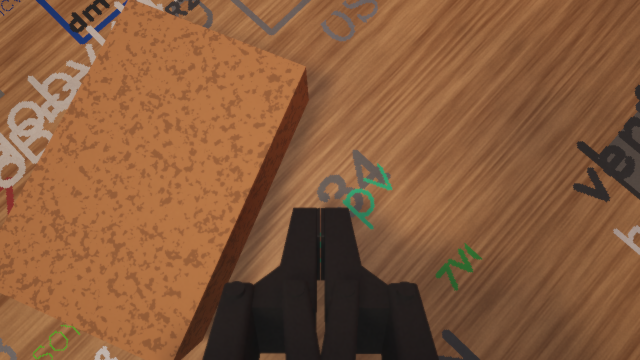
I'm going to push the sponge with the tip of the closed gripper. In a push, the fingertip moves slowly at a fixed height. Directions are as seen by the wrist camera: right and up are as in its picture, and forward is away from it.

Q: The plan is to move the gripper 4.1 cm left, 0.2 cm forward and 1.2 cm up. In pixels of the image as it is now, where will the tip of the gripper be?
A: (209, 197)

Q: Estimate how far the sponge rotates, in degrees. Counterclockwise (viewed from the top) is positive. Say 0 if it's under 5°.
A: 0
